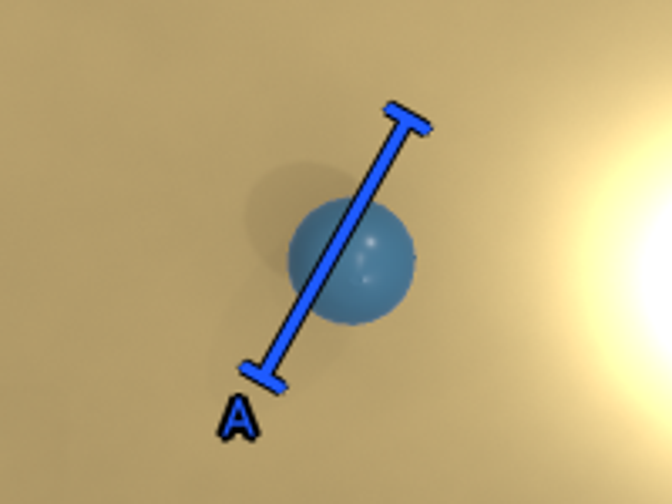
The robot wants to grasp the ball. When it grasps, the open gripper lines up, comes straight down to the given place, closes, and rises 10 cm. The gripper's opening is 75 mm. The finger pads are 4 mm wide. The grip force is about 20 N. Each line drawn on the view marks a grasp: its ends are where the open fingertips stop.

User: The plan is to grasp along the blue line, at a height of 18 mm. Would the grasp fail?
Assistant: No
